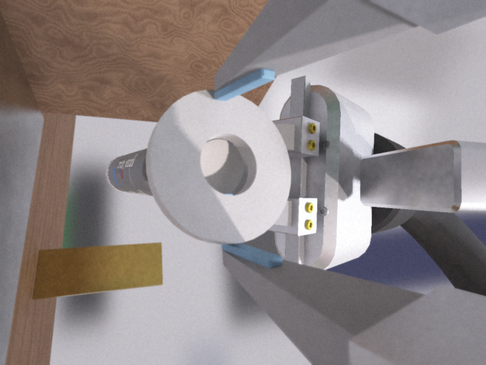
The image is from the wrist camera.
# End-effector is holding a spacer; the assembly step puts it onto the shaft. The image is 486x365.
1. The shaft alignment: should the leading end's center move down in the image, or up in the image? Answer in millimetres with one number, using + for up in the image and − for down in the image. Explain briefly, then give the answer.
Leading end at [222, 167], shaft at [220, 167]
Gap along the axis ≈ 4.5 mm
Pushed straight on, it lands at [215, 168]
Its miss has a component of 0.7 px down in the image
Scale that way ≈ 3.0 px/mm
Offset = 0.7 / 3.0 = 0.2 mm
So: 0.2
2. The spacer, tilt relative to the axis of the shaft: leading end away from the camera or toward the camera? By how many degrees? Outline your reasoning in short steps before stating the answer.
Leading end at [222, 167]
10 mm back along its center line: [237, 160]
If it were straight, that would be at [239, 166]
The difference has a component of 1.2 px toward the camera
At about 2.87 px/mm, that's 1.2 / 2.87 = 0.4 mm
Its back end leans asin(0.4 / 10) = 2° that way, so its leading end points away from the camera
So: away, 2°
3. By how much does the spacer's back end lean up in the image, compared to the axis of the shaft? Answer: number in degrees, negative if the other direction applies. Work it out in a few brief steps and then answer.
Leading end at [222, 167]
10 mm back along its center line: [237, 160]
If it were straight, that would be at [239, 166]
The difference has a component of 6.3 px up in the image
At about 3.46 px/mm, that's 6.3 / 3.46 = 1.8 mm
Its back end leans asin(1.8 / 10) = 10° that way, so its leading end points down in the image
So: 10
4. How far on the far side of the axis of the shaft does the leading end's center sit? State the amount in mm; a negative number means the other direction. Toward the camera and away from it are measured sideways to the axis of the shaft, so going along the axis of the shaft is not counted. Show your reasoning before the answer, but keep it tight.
Leading end at [222, 167], shaft at [220, 167]
Gap along the axis ≈ 4.5 mm
Pushed straight on, it lands at [215, 168]
Its miss has a component of 5.2 px toward the camera
Scale that way ≈ 2.62 px/mm
Offset = 5.2 / 2.62 = 2.0 mm
So: -2.0
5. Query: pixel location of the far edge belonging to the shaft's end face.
[243, 165]
